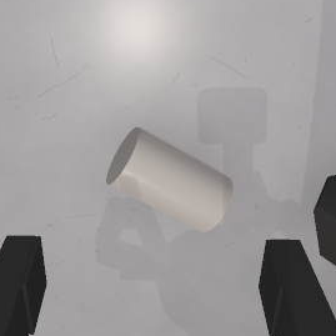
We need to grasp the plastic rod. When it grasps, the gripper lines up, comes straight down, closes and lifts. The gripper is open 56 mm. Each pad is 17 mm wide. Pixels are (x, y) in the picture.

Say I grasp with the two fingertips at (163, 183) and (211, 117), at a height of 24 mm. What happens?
A finger hits the plastic rod on the way in.
